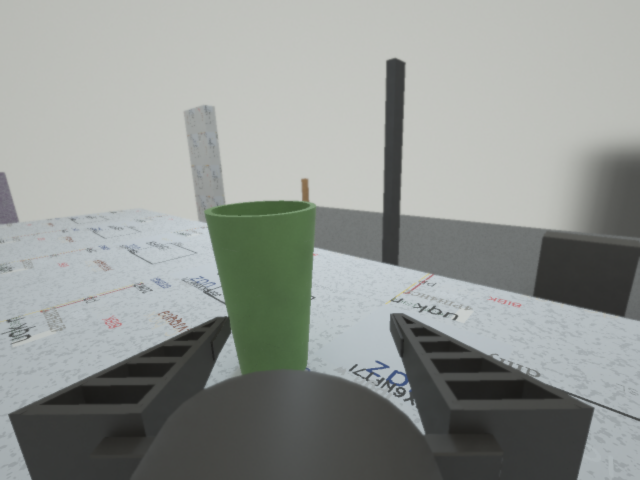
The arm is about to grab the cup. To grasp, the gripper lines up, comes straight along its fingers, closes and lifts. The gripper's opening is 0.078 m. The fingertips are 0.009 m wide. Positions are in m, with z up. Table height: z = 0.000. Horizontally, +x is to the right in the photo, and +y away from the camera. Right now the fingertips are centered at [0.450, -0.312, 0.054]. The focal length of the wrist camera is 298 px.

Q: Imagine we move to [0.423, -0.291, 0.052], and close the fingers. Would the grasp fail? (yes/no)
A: yes
